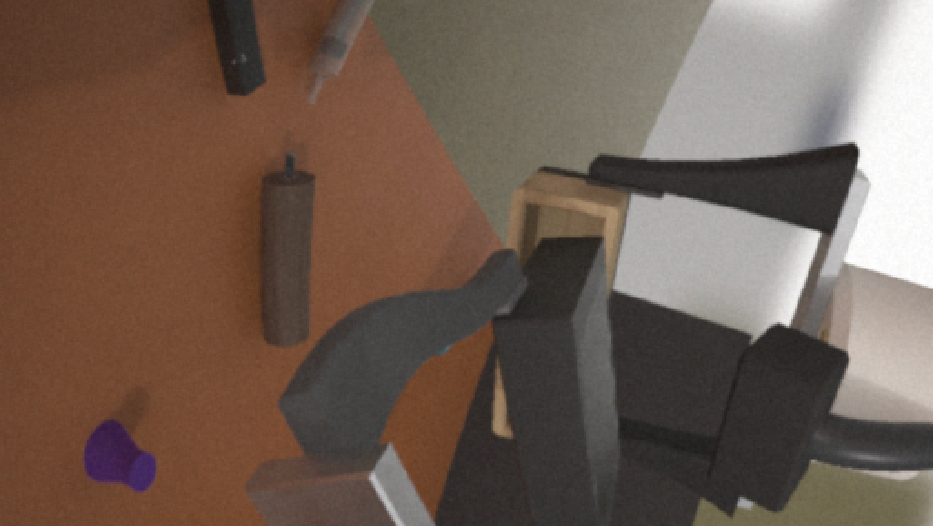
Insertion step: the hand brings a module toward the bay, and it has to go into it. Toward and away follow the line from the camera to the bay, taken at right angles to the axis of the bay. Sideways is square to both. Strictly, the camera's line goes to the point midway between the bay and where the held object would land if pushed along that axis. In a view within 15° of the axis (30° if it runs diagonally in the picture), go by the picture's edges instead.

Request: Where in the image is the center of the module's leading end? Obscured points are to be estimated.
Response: [583, 352]

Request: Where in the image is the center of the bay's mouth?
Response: [546, 332]

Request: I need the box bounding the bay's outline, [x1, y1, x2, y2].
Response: [504, 204, 602, 440]

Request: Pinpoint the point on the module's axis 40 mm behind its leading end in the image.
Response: [558, 437]

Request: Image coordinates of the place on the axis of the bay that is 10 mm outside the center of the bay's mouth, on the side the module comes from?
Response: [537, 350]

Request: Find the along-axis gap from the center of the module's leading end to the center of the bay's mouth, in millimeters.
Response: 4.0 mm

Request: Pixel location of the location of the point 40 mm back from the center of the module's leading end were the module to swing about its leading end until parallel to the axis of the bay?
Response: [550, 438]

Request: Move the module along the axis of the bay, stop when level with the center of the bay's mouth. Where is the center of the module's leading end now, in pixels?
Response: [586, 345]

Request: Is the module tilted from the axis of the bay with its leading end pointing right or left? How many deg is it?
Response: Left, 2°

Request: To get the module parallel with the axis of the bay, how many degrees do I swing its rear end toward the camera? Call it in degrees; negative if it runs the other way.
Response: -2

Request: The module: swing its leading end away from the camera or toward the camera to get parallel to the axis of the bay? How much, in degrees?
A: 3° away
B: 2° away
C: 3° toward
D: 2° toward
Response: D

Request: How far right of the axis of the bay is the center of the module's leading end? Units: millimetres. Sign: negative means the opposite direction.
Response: 12.1

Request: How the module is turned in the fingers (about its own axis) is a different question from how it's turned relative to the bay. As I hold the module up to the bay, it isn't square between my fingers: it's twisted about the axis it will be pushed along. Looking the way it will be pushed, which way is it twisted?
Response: Clockwise

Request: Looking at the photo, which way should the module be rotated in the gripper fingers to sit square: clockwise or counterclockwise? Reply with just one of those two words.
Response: counterclockwise

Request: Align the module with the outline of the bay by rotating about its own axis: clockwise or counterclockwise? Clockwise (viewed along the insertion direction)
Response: Clockwise
